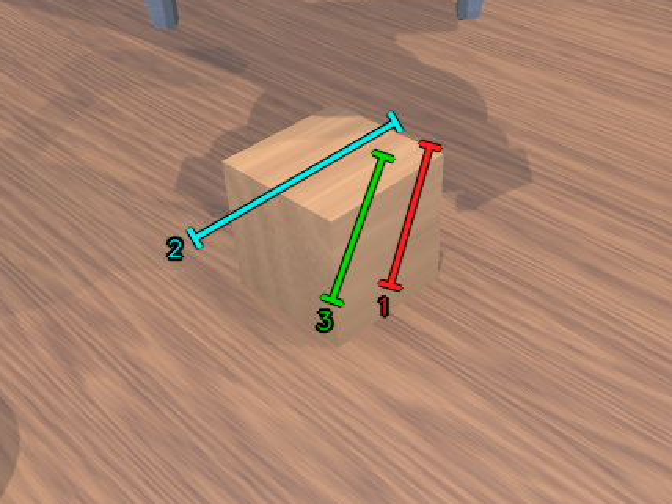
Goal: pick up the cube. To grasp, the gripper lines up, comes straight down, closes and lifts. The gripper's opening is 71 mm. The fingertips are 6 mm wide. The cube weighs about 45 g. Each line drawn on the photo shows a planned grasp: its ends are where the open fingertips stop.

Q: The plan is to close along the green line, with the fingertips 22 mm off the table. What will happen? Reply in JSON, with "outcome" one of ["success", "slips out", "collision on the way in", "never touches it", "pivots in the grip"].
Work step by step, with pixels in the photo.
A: Open fingertips: (332, 300) and (383, 156)
Way in: clear.
The fingers overlap it by 20 mm from their tips.
Width at the pads: 49 mm
Once gripped, the pads press on it about 15° from head-on.
Weight: about 45 g
Center of mass: (336, 222), 9 mm horizontally from the middle of where it's gripped
The pads can hold that.
Answer: {"outcome": "success"}
